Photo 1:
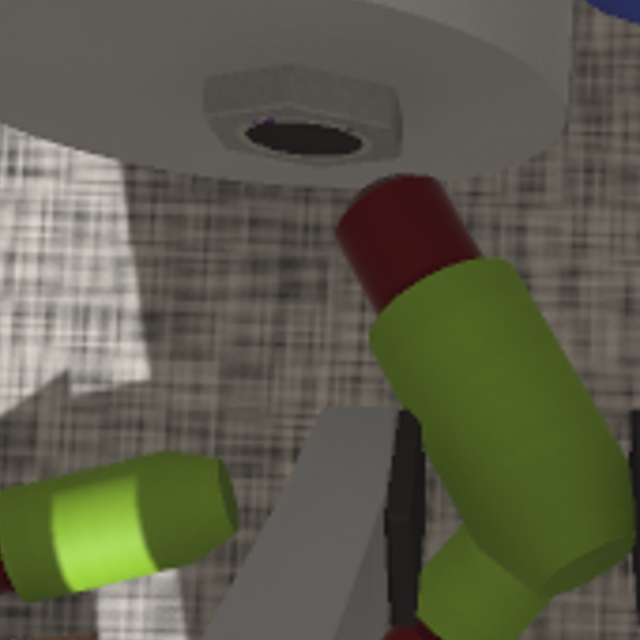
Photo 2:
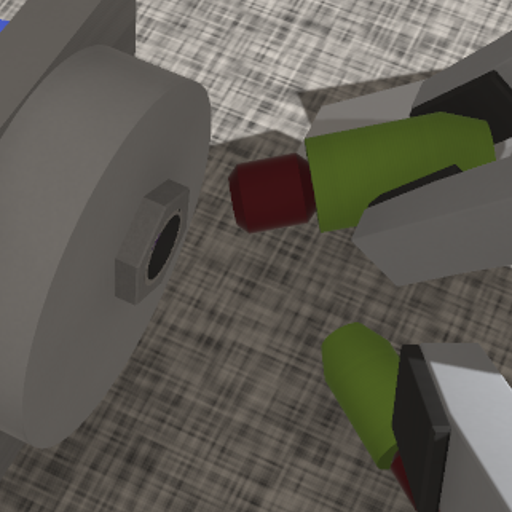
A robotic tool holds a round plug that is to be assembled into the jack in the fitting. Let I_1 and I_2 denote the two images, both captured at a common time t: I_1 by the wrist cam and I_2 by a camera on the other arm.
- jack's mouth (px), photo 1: [304, 139]
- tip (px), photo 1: [382, 201]
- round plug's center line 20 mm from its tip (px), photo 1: [470, 357]
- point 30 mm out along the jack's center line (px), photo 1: [283, 413]
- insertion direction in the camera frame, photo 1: [0.06, -0.99, 0.12]
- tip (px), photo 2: [232, 201]
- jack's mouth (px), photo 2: [163, 247]
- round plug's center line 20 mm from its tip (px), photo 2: [346, 179]
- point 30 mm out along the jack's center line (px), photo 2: [318, 315]
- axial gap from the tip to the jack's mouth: 8.2 mm
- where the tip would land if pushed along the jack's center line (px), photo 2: [190, 183]
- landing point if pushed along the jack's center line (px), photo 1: [387, 123]
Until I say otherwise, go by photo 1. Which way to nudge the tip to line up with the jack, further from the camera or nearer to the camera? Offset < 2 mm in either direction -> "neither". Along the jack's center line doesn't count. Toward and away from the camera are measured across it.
further
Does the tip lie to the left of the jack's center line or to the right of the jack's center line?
right
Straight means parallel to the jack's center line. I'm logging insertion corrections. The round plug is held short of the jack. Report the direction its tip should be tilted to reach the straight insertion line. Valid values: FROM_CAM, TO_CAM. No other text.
TO_CAM
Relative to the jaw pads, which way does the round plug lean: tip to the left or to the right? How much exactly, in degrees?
28° left
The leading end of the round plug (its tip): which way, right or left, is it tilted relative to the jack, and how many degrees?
Left, 28°
